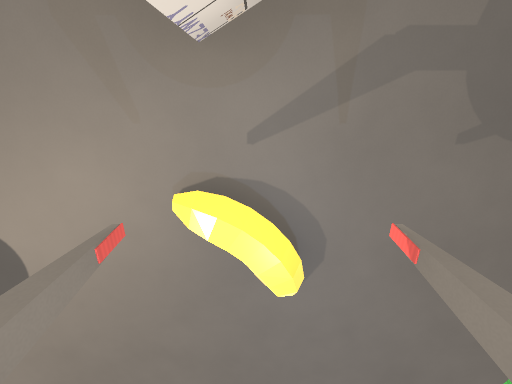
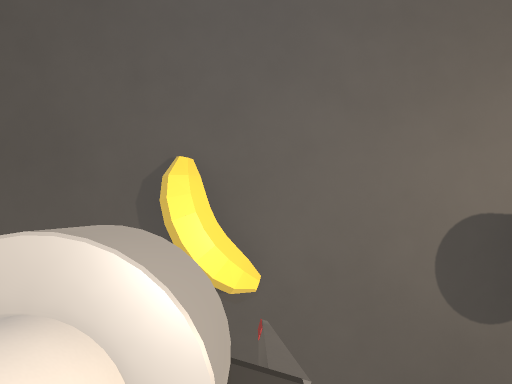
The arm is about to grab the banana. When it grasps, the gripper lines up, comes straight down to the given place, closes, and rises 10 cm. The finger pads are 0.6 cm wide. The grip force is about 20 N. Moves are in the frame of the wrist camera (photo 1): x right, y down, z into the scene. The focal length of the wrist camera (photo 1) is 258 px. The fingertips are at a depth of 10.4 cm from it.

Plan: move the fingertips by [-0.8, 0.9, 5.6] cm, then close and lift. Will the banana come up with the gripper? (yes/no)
yes

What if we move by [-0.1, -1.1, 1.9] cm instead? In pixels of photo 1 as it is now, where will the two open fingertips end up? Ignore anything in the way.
[144, 199] and [368, 199]

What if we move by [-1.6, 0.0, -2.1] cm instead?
[40, 238] and [374, 239]

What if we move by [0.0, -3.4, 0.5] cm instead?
[130, 146] and [383, 146]
